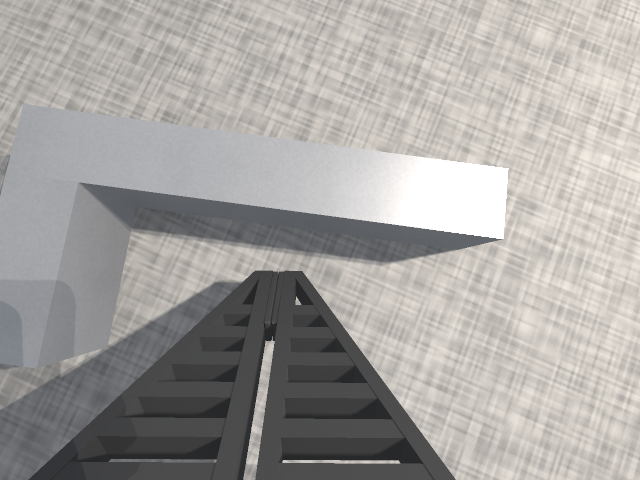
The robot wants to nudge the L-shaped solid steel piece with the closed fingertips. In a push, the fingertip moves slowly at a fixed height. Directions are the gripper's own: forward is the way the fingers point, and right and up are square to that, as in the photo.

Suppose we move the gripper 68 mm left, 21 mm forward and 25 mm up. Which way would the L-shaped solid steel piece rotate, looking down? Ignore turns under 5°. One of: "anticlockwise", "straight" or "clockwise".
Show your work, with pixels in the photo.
The push goes from (279, 279) to (41, 161).
In the photo, it goes mostly left.
The center of mass is at (214, 207).
The push's line passes below the center of mass.
Pushing left, below the center of mass, turns it clockwise.
Answer: clockwise
